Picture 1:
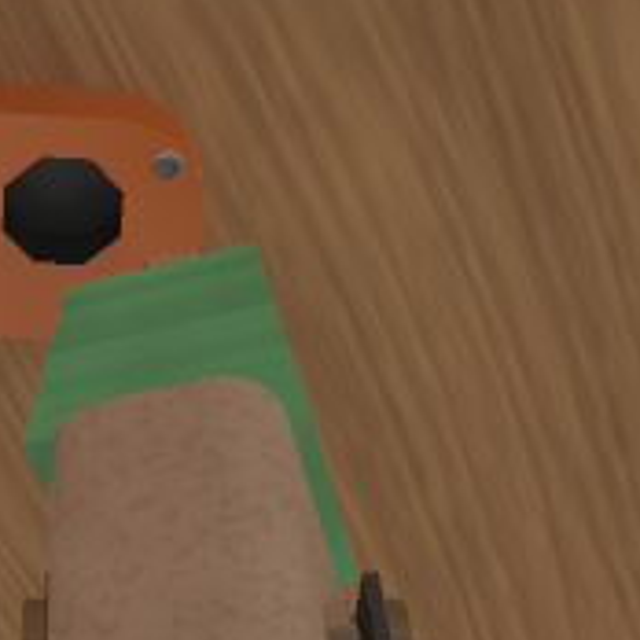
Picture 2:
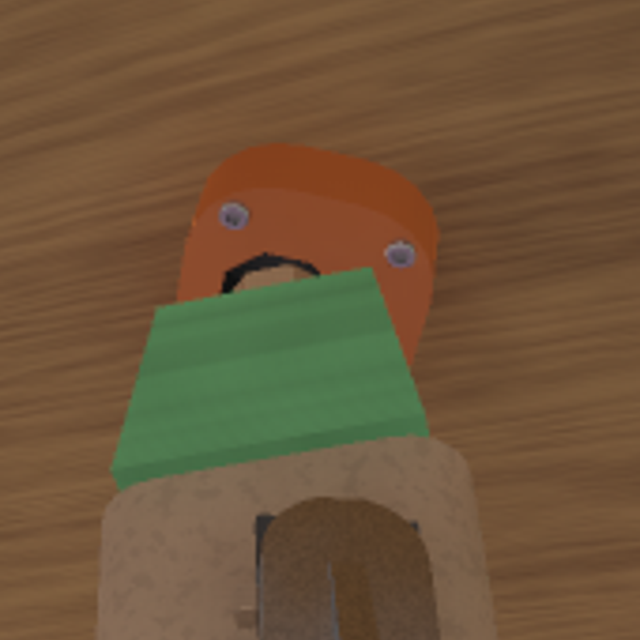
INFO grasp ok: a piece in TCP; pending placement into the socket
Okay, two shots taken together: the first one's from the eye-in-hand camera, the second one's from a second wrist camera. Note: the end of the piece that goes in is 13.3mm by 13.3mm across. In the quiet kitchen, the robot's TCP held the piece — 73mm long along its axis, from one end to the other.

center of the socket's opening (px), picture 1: [62, 211]
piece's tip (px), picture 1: [184, 294]
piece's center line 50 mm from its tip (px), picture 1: [206, 623]
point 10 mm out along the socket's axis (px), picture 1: [62, 247]
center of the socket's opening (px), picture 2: [278, 303]
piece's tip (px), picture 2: [280, 309]
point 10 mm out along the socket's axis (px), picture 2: [267, 350]
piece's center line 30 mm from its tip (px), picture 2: [292, 494]
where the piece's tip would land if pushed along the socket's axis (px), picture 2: [301, 216]
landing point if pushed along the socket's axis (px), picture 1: [175, 222]
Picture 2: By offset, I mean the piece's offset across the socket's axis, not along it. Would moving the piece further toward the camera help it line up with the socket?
No
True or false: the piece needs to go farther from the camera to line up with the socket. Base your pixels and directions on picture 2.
True
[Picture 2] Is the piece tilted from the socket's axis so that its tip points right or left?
left
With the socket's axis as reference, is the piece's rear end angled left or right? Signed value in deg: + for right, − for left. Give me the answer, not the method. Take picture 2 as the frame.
10
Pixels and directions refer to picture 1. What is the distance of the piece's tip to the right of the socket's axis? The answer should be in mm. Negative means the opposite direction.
14
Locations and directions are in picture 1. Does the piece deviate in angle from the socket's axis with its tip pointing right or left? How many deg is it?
right, 1 degree
